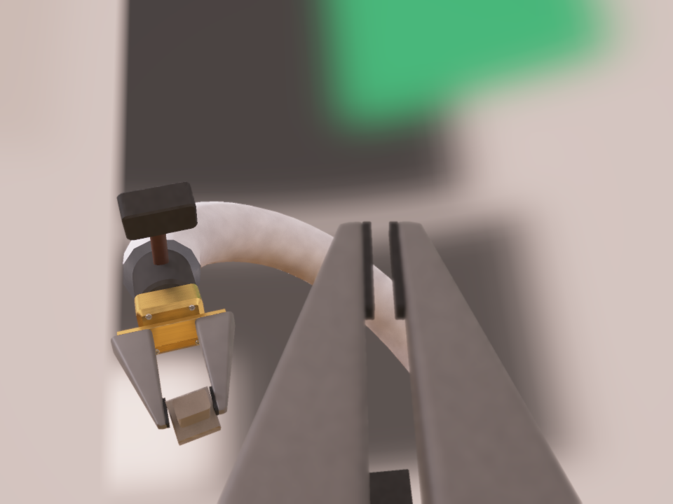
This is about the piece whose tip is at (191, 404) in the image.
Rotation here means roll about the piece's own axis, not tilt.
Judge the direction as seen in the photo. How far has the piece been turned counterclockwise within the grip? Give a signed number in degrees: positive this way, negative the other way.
6
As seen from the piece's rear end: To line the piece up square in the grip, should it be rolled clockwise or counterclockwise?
counterclockwise
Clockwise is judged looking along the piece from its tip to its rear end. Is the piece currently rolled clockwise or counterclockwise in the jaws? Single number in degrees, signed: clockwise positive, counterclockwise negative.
-6
